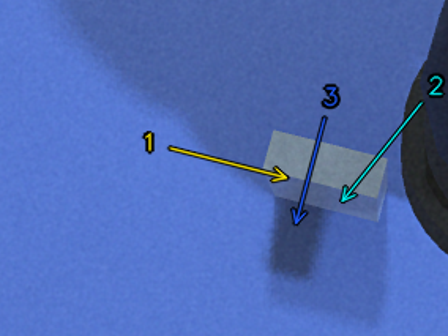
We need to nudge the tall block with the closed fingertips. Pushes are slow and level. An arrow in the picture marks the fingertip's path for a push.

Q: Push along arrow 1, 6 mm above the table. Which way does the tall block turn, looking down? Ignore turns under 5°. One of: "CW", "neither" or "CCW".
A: neither
